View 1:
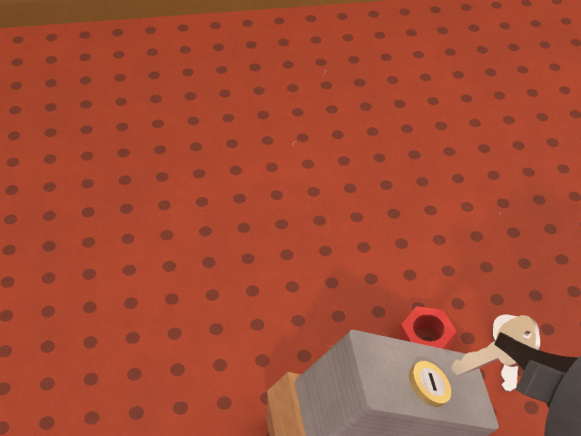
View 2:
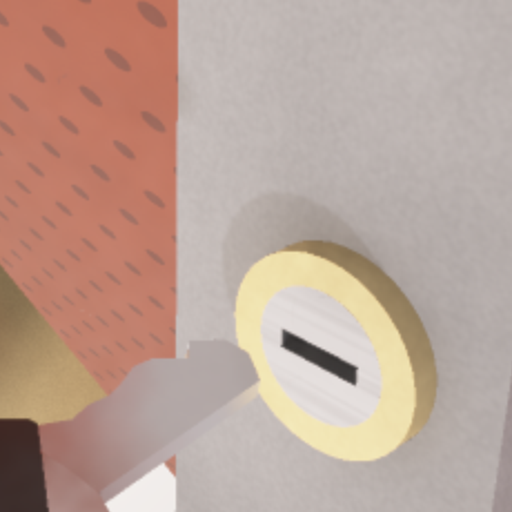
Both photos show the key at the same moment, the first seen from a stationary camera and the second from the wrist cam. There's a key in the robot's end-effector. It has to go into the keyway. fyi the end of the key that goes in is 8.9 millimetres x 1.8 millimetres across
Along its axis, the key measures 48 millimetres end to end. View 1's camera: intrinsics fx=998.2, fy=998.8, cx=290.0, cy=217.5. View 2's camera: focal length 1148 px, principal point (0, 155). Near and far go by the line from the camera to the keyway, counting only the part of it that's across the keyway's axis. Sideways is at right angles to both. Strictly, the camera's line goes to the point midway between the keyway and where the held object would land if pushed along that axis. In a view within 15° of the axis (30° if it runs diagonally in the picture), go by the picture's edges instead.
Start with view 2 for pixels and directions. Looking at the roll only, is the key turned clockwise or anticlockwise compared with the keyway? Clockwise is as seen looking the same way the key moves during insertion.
clockwise
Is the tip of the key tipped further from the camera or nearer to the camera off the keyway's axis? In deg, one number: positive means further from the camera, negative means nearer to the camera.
11
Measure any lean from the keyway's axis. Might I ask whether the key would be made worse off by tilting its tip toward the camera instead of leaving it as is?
No
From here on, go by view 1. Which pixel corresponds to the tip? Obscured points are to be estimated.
(453, 368)
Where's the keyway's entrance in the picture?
(432, 381)
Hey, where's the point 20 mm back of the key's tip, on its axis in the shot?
(487, 354)
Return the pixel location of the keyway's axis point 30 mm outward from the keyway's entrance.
(475, 348)
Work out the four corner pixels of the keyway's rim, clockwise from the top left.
(428, 372), (431, 373), (437, 391), (433, 390)
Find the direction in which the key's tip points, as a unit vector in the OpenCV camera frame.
[-0.65, 0.42, 0.63]
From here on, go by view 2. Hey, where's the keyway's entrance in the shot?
(318, 356)
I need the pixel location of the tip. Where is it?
(235, 354)
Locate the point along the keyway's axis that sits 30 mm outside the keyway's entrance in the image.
(89, 487)
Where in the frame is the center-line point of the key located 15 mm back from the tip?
(139, 416)
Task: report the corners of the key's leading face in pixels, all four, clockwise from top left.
(225, 339), (249, 352), (245, 368), (221, 355)
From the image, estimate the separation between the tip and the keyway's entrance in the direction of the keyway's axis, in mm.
10.6
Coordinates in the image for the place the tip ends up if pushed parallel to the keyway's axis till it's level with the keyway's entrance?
(309, 314)
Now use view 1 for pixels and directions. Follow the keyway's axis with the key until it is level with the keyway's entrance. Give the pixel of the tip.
(438, 380)
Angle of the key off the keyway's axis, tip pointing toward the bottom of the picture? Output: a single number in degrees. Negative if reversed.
-12
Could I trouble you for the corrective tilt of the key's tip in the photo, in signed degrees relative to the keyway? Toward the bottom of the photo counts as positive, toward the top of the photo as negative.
+12°
